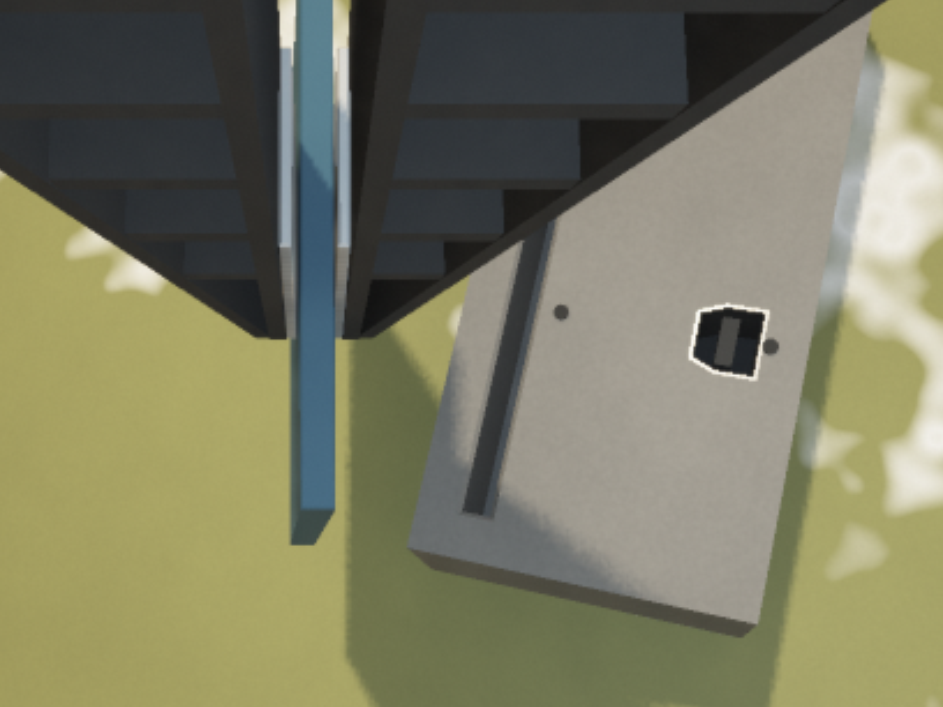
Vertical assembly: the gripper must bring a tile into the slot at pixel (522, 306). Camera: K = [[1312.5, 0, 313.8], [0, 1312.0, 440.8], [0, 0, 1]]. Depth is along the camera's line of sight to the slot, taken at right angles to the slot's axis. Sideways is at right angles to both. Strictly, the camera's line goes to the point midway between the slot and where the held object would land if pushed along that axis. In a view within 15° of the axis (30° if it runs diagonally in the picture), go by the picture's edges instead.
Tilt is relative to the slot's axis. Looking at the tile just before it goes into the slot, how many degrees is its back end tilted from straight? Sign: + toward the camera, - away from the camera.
+11°

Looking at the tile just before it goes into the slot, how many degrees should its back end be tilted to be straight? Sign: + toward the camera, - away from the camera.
-11°

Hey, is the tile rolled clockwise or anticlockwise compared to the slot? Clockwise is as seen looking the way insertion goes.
Anticlockwise

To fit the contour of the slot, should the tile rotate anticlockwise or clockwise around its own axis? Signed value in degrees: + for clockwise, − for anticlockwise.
14

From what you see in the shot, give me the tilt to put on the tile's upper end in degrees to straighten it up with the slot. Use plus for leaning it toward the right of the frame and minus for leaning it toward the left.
-12°

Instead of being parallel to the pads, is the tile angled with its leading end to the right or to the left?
Left

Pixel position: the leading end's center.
(302, 333)

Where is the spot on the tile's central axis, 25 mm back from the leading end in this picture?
(307, 286)

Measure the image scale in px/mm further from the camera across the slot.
7.1

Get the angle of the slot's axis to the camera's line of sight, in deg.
19

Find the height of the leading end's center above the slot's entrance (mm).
4.4

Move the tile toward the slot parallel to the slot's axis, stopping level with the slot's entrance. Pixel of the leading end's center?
(309, 342)

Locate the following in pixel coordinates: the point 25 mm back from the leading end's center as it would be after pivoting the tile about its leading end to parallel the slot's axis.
(252, 271)
